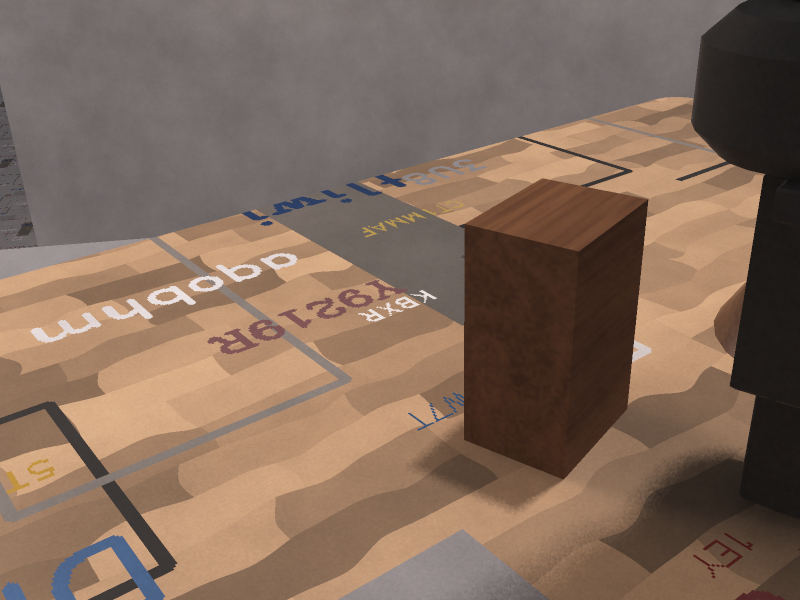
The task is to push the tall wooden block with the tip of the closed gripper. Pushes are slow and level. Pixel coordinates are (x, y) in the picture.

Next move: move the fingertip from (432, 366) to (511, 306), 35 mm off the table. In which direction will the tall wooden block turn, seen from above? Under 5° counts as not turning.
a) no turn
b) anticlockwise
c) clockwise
c
